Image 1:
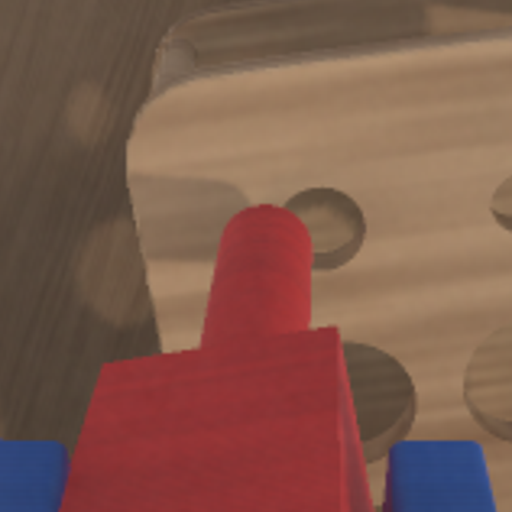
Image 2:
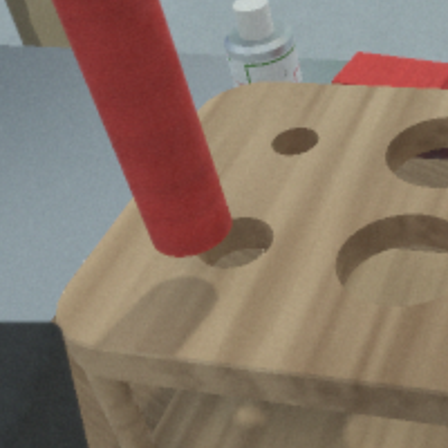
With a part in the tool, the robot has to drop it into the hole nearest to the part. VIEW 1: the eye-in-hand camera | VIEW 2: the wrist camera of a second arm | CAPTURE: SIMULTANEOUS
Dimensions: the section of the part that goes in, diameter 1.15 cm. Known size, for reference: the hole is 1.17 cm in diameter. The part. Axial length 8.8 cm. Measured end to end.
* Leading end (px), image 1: (265, 248)
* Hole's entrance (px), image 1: (320, 229)
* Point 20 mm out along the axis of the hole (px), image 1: (327, 292)
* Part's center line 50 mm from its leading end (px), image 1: (242, 456)
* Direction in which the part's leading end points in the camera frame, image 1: [0.04, -0.46, 0.89]
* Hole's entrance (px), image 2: (235, 242)
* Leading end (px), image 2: (191, 228)
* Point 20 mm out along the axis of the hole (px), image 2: (202, 132)
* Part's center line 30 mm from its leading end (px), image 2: (123, 44)
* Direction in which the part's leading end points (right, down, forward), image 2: [0.12, 0.74, 0.66]
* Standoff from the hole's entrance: 8.2 mm
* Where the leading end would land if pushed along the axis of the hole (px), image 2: (206, 271)
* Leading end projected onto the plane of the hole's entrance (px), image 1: (265, 224)
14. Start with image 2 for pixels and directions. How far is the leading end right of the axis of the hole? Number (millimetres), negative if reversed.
-5.3
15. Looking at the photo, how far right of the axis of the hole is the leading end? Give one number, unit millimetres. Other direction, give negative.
-5.3
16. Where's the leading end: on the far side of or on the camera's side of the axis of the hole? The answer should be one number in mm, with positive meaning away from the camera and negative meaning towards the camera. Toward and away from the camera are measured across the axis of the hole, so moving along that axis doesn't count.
-4.7
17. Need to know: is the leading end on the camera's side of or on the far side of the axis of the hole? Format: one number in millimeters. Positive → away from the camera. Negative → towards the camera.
-4.7
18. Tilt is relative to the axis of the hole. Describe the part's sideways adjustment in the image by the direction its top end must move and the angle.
Right, 2°
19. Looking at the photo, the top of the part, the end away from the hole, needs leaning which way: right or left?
right
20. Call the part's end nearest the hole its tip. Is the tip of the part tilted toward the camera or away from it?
away
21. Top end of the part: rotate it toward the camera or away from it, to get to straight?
Away
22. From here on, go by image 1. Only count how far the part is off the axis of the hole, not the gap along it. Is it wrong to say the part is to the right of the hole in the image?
Yes
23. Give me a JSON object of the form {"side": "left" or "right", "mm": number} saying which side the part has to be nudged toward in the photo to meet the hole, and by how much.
{"side": "right", "mm": 7.0}
